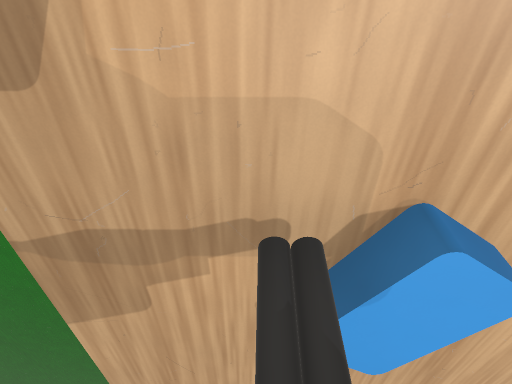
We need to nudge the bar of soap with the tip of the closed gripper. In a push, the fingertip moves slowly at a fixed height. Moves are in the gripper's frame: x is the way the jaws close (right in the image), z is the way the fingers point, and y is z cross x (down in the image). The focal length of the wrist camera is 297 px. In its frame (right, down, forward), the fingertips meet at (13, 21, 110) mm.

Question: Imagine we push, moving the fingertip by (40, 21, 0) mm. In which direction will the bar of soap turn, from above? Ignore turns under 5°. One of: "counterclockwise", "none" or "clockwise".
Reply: clockwise

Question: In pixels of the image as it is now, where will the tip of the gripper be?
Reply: (383, 284)

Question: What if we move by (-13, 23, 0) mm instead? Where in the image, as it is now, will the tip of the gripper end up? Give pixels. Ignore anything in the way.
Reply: (255, 284)
